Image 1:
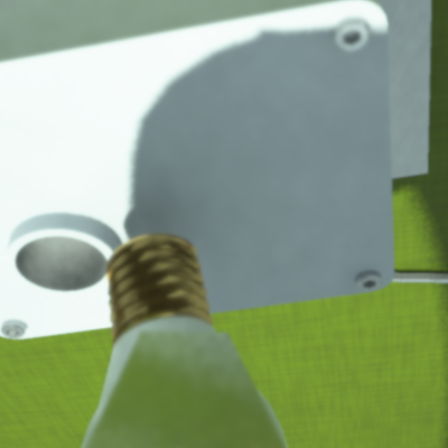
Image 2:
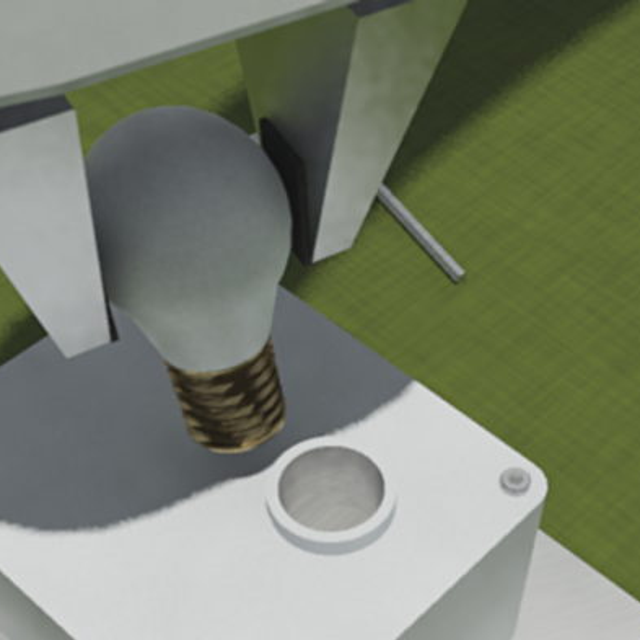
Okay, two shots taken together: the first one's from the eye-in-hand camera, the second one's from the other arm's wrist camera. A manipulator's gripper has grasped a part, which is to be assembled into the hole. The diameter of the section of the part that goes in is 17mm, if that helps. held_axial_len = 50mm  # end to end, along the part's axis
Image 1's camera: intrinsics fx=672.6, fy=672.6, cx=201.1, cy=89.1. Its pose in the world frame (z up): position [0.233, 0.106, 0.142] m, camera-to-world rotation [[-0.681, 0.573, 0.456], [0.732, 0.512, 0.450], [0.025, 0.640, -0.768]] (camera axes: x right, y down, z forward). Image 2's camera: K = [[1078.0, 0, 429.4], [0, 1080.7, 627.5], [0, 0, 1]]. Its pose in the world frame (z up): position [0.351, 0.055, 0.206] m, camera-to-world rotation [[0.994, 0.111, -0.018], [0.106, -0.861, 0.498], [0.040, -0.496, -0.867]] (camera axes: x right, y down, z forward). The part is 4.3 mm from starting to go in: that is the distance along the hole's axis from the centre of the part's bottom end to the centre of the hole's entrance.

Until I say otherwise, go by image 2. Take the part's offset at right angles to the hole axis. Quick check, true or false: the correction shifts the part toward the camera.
True
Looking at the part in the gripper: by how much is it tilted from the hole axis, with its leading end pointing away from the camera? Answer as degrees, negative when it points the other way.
-8
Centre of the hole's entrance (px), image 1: [61, 264]
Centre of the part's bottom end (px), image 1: [151, 261]
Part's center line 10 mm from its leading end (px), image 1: [159, 309]
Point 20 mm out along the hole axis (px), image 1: [45, 365]
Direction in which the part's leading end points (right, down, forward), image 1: [-0.18, -0.62, 0.76]
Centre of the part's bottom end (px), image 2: [237, 419]
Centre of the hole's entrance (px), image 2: [331, 487]
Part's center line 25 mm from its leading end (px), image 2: [201, 289]
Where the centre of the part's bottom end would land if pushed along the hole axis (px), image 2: [240, 436]
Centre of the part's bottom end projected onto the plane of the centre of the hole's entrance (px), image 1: [152, 242]
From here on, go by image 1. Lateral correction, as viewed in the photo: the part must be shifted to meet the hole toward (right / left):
Left
